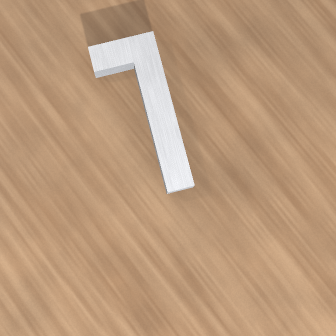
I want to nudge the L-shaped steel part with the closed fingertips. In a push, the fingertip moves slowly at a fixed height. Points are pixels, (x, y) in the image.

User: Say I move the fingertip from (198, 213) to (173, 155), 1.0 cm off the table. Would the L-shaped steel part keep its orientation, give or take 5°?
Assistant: Yes
